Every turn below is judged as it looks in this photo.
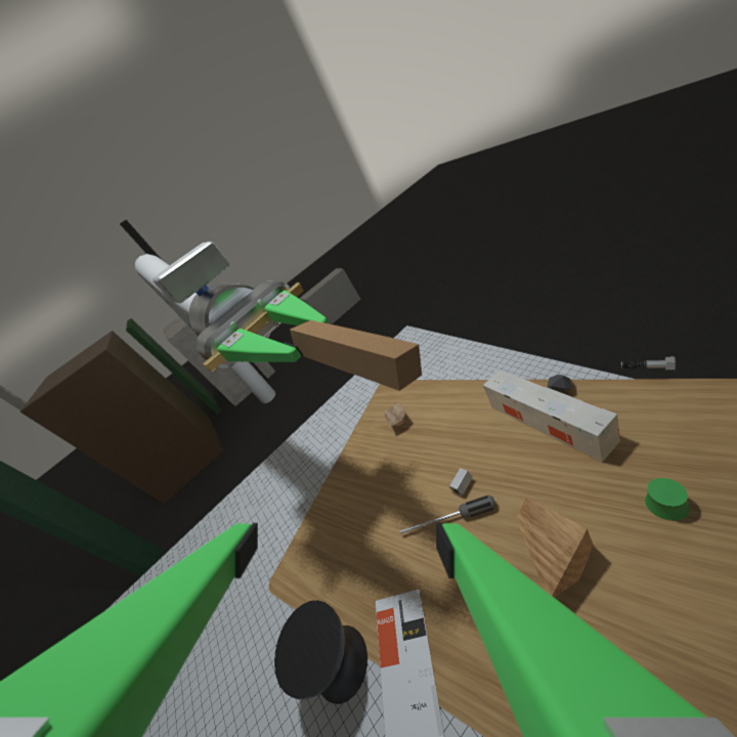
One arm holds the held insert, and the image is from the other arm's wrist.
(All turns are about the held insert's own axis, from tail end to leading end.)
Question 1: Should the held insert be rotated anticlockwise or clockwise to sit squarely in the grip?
Anticlockwise

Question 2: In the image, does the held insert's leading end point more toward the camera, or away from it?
Toward
